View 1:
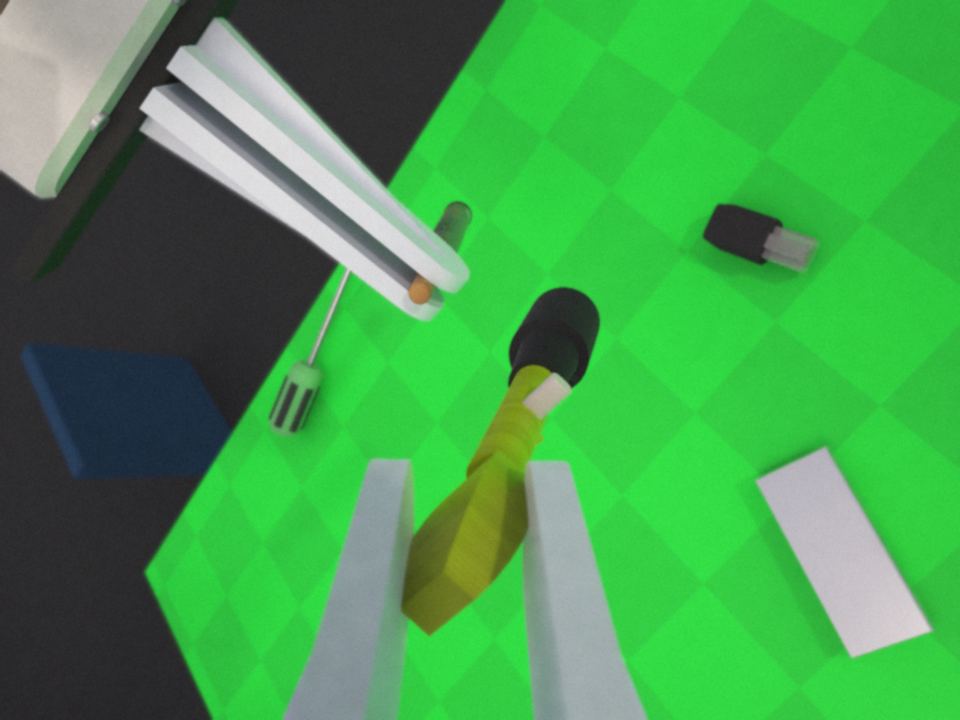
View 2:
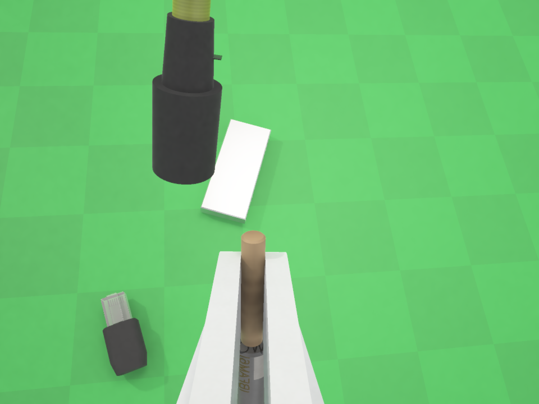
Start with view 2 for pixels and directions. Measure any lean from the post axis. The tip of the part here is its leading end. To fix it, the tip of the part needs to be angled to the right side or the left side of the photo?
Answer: It needs to be angled to the right side.
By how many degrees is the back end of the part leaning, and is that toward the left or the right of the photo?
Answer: 5.8°, toward the right.
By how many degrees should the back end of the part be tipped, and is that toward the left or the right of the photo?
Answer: 5.8°, toward the left.
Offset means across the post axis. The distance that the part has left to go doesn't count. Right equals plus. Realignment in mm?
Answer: 15.9 mm
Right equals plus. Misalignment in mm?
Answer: -15.9 mm
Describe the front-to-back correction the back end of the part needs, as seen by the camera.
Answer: Leaning away from the camera
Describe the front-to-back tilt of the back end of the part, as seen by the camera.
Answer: Leaning toward the camera
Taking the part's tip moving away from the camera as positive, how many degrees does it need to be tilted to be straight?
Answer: -8.3°
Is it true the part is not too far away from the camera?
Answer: No
